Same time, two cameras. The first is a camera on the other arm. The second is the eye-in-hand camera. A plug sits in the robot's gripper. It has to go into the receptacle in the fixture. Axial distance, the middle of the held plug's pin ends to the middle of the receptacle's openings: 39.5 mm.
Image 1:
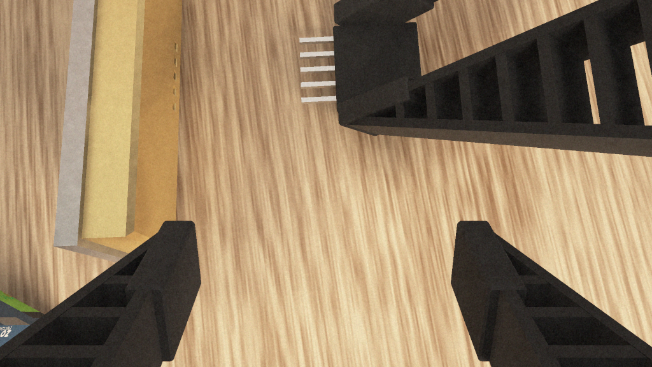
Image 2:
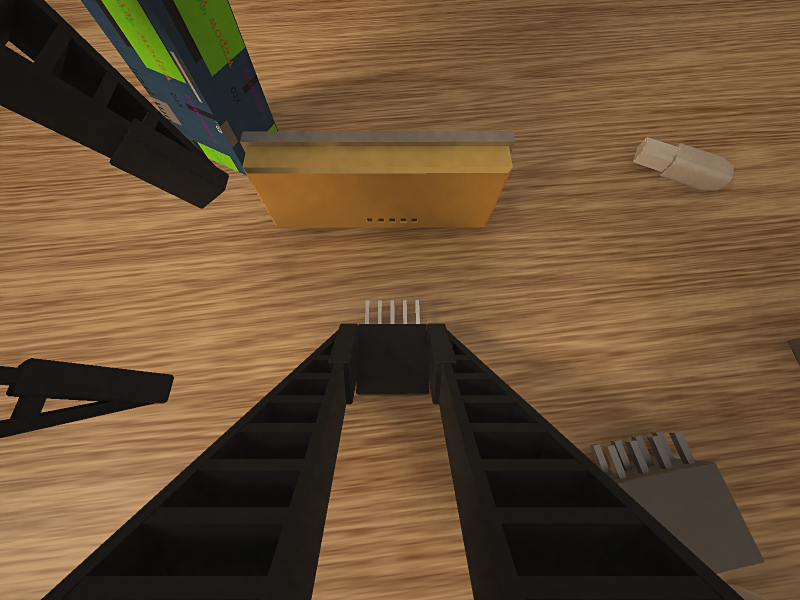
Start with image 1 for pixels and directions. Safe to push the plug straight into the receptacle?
Yes. It's lined up and straight, so guide it straight in.
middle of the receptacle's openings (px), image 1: [175, 75]
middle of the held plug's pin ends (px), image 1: [300, 70]
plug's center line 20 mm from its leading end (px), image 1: [364, 67]
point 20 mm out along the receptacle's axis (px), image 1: [238, 72]
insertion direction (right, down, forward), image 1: [-1.00, 0.04, 0.01]
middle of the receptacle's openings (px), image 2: [392, 220]
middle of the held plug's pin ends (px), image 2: [392, 301]
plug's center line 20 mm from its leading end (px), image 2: [392, 348]
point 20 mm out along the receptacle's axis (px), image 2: [392, 258]
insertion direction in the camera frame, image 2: [0.00, -0.93, 0.38]
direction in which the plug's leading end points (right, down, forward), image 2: [-0.01, -0.93, 0.38]
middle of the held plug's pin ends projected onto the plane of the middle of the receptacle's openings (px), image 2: [392, 221]
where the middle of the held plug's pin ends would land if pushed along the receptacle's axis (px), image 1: [175, 76]
